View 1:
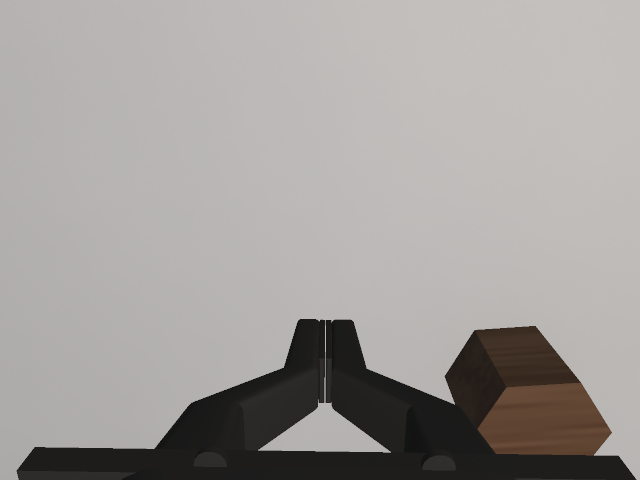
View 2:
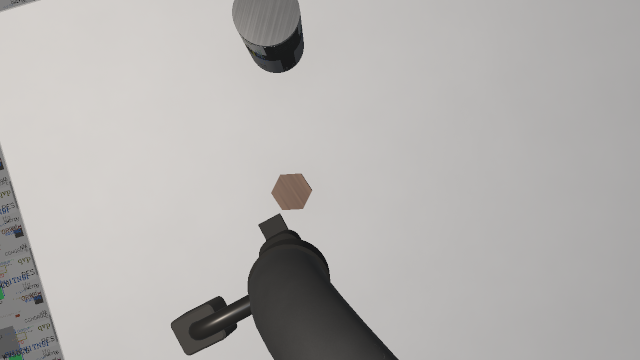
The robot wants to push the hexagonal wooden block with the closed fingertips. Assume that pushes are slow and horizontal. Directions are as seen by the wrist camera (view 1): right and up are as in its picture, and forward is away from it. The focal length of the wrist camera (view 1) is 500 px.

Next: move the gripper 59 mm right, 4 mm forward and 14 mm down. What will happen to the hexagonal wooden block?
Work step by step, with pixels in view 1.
The push goes from [325, 339] to [540, 385].
In view 1, it goes mostly right.
The center of mass is at [519, 401]. Projected to the push's height, it's at [531, 422].
The push's line passes above the center of mass.
Pushing right, above the center of mass, turns it clockwise.
Answer: It slides, and turns clockwise by about 40° (seen from above).
